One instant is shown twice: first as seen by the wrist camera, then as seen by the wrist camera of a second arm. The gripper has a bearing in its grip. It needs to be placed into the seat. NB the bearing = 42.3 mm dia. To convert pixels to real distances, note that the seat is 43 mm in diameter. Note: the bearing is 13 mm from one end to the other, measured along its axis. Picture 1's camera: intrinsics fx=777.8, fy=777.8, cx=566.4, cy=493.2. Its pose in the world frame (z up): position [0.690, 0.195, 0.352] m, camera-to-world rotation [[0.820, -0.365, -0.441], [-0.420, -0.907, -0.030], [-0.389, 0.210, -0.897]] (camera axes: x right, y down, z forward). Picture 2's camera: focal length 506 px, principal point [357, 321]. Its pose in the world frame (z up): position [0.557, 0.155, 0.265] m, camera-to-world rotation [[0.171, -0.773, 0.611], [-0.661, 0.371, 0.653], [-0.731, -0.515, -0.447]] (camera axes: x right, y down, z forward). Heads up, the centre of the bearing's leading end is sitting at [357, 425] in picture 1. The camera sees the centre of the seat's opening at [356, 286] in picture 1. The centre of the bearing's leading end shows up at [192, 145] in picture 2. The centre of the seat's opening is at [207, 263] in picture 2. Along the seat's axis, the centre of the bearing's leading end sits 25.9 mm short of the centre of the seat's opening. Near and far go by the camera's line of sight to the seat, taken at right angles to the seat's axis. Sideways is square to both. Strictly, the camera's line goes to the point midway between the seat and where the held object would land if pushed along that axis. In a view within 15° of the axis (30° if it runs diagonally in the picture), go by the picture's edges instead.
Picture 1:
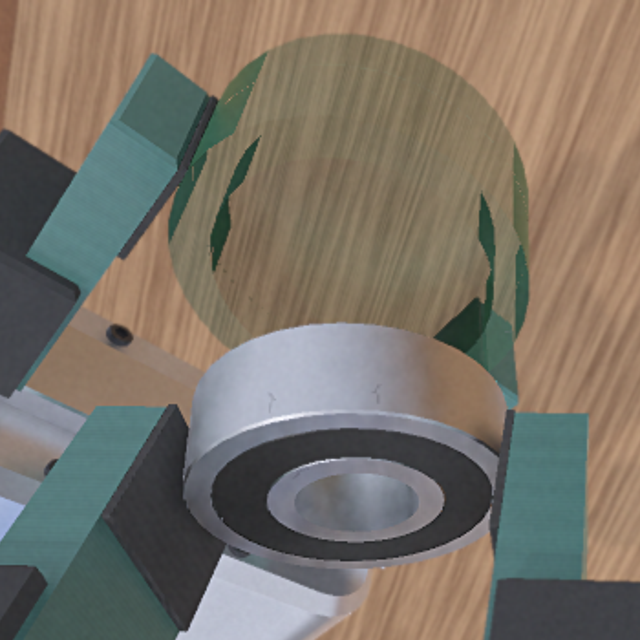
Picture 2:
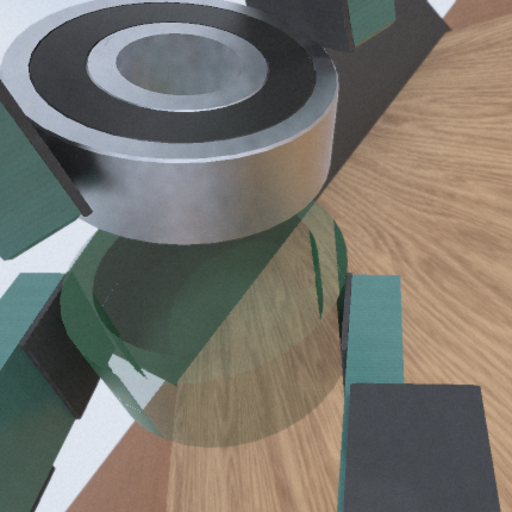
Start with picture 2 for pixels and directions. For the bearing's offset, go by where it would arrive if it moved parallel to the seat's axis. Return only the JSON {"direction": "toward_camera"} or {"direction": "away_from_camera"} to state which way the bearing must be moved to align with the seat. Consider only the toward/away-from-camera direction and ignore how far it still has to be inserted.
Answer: {"direction": "away_from_camera"}

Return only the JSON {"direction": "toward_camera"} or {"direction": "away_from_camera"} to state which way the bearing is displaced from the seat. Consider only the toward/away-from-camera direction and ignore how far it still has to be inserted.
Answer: {"direction": "toward_camera"}

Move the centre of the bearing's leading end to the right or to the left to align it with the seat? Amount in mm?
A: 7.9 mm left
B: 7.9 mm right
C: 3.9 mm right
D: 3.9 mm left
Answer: D

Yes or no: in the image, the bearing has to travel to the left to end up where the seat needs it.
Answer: Yes

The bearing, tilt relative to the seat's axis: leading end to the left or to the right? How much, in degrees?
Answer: 8 degrees left

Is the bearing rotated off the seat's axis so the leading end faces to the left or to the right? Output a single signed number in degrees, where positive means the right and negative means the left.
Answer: -8

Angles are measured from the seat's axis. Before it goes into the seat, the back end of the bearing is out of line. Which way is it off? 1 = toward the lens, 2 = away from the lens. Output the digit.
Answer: 1

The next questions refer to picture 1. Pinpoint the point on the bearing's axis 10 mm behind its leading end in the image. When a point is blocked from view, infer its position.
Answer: [358, 486]

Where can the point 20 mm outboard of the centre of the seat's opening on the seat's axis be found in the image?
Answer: [338, 377]

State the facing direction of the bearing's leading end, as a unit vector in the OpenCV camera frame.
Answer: [-0.13, -0.87, 0.48]

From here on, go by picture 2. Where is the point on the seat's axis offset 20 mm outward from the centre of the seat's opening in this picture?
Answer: [176, 176]

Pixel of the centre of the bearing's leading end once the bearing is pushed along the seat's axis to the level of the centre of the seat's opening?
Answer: [230, 265]

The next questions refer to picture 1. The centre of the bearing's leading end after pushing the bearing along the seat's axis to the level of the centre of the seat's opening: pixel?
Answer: [378, 304]
